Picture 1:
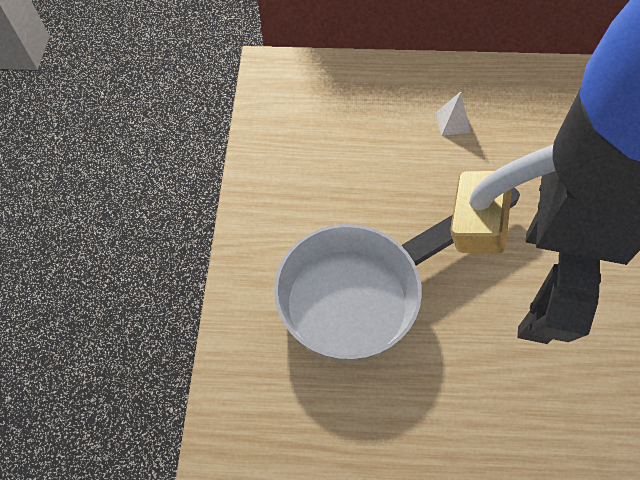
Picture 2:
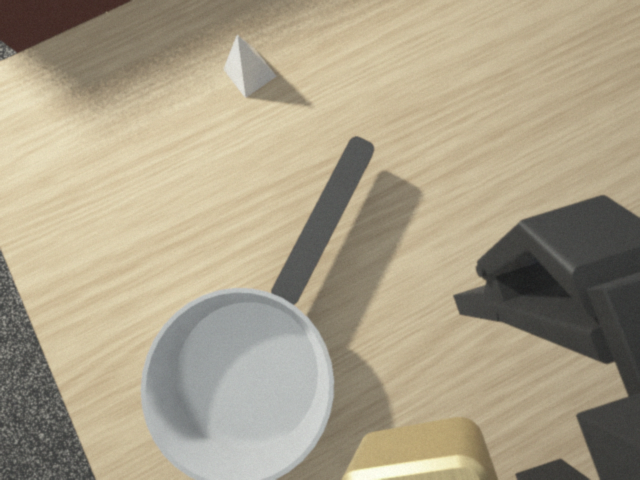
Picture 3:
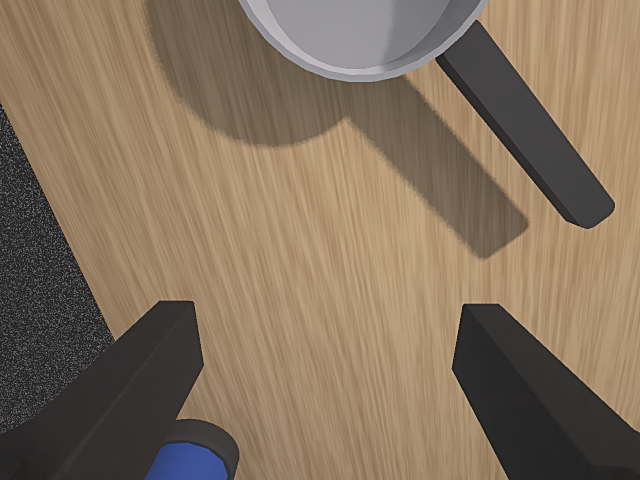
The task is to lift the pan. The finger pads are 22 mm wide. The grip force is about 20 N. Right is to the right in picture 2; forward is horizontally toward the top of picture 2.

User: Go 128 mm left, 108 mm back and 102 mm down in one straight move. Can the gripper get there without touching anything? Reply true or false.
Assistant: true
